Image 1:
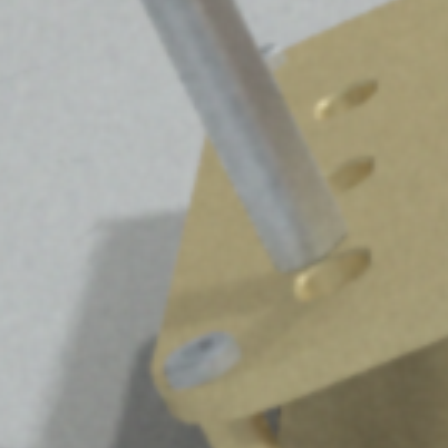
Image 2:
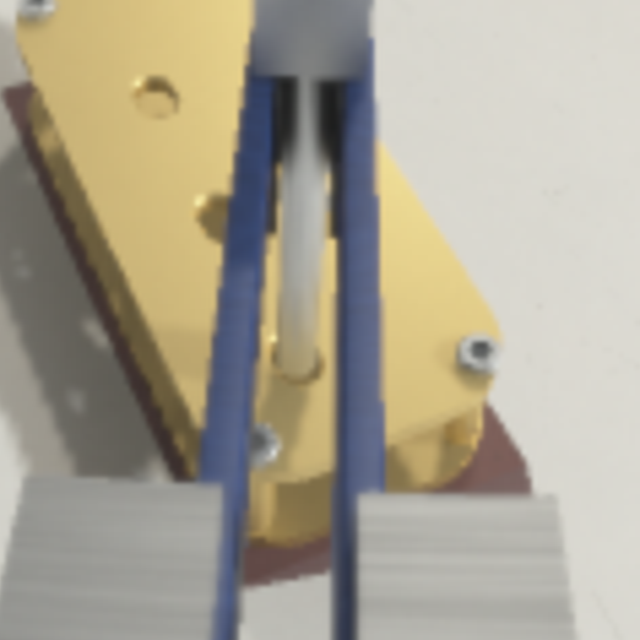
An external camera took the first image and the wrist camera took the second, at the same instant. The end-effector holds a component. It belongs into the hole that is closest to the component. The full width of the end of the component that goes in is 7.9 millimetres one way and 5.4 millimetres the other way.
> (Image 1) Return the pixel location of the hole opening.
(332, 273)
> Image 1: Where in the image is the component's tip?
(314, 253)
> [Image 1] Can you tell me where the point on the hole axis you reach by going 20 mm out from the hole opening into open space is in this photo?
(228, 64)
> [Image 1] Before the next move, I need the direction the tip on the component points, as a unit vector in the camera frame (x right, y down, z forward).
[0.45, 0.86, 0.22]
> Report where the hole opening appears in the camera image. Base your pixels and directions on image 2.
(296, 357)
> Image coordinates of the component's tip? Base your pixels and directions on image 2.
(296, 353)
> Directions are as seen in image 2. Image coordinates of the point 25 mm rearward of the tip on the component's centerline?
(301, 243)
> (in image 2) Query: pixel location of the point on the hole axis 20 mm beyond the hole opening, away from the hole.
(299, 272)
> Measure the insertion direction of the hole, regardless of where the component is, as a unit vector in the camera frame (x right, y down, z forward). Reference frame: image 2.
[-0.04, 0.64, 0.76]
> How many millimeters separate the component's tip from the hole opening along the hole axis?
2.5 mm
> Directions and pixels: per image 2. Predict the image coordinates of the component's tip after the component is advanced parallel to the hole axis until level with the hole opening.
(296, 363)
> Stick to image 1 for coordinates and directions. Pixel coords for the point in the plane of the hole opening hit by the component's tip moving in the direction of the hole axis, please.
(327, 279)
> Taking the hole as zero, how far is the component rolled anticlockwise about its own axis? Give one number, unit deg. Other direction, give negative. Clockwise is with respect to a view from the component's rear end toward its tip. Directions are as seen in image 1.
-27
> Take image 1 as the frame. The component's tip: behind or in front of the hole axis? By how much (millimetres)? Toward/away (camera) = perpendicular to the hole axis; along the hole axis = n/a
0.9 mm in front
